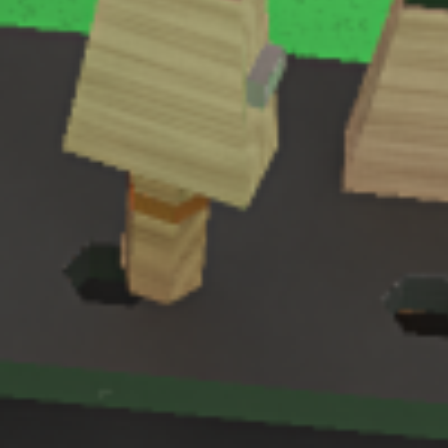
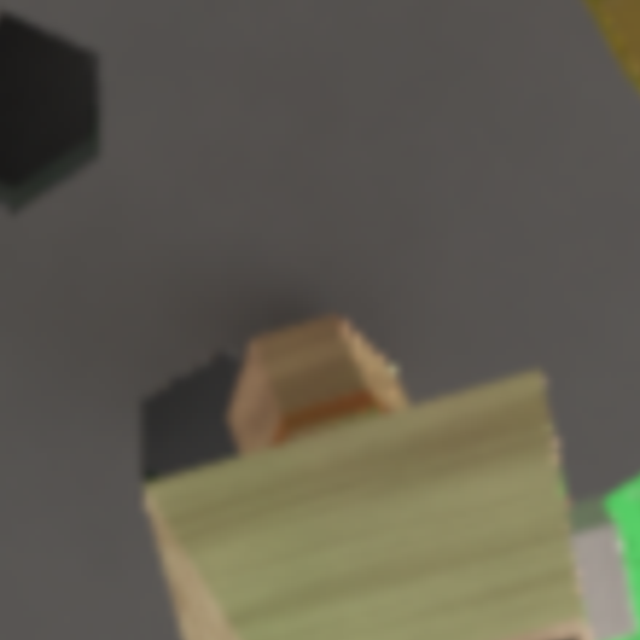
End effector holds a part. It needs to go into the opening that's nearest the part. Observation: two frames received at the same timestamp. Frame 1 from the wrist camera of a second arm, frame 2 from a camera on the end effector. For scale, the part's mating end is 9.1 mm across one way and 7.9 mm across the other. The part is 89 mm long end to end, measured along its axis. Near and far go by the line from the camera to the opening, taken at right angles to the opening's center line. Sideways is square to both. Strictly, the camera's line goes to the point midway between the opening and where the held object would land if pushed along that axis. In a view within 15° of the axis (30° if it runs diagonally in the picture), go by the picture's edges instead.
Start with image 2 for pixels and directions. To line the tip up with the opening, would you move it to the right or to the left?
Left
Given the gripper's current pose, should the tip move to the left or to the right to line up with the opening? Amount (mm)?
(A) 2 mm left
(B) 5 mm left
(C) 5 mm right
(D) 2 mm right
B
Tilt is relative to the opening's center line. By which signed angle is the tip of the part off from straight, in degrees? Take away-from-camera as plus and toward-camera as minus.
-3.8°
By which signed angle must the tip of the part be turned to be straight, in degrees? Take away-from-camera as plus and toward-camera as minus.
+3.8°
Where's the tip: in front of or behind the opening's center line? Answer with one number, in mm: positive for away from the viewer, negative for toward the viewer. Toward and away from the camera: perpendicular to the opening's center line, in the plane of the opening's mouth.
-1
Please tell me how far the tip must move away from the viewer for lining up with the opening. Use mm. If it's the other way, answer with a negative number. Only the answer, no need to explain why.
1
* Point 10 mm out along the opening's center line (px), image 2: (242, 499)
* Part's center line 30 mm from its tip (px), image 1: (177, 67)
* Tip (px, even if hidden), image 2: (308, 390)
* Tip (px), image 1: (161, 274)
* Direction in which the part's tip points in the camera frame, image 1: [-0.08, 0.55, 0.83]
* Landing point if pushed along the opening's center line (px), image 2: (307, 388)
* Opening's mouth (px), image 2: (225, 444)
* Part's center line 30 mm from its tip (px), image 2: (395, 605)
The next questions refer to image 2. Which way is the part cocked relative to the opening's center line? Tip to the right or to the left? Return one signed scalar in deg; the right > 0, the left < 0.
-0.1
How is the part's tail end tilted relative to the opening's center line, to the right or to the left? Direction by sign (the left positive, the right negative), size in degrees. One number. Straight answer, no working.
-0.1
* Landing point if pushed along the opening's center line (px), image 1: (161, 277)
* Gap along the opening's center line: 0 mm
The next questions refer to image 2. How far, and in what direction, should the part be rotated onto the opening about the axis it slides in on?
17.3 degrees counterclockwise
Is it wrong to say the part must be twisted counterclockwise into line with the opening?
No
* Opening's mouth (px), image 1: (111, 273)
